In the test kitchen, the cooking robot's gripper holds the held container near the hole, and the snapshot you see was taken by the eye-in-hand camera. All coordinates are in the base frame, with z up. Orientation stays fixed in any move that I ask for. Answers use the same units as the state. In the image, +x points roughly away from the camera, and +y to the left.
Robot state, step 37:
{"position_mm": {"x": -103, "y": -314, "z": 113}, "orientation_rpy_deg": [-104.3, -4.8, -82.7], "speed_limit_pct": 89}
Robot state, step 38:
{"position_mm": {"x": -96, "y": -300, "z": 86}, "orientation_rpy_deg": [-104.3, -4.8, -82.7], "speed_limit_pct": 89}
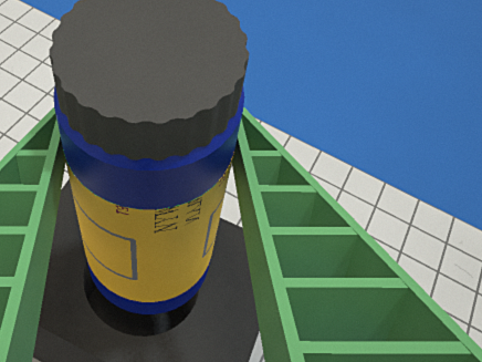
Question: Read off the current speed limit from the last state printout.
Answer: 89%

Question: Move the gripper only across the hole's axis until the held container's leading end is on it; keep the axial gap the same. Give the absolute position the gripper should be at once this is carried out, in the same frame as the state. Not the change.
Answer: {"x": -96, "y": -299, "z": 86}

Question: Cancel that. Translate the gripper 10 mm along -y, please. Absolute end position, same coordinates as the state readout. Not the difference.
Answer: {"x": -96, "y": -310, "z": 86}
